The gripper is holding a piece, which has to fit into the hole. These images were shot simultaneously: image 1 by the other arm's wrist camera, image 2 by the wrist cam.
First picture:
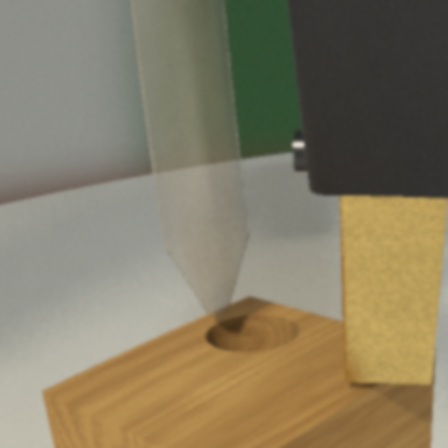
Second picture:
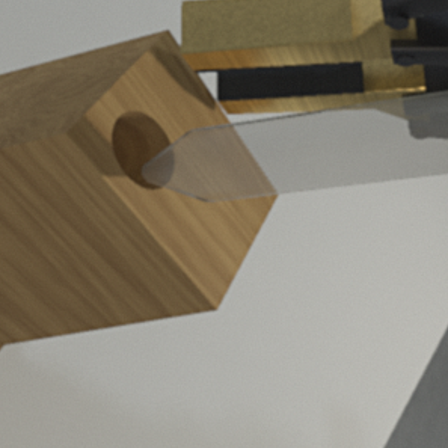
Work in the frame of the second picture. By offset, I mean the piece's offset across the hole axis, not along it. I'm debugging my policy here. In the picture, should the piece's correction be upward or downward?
Upward
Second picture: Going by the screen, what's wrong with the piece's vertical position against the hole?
It's low
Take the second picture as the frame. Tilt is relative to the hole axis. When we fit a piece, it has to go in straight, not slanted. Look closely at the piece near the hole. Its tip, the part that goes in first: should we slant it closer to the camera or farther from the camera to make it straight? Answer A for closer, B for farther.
A
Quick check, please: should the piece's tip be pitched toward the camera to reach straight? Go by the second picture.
Yes
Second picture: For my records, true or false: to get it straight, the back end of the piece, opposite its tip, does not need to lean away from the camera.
False
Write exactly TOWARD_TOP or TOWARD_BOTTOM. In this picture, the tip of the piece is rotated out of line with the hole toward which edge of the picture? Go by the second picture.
TOWARD_TOP
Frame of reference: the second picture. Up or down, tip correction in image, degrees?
Down 4°
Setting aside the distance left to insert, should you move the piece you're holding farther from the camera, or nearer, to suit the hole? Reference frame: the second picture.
Farther
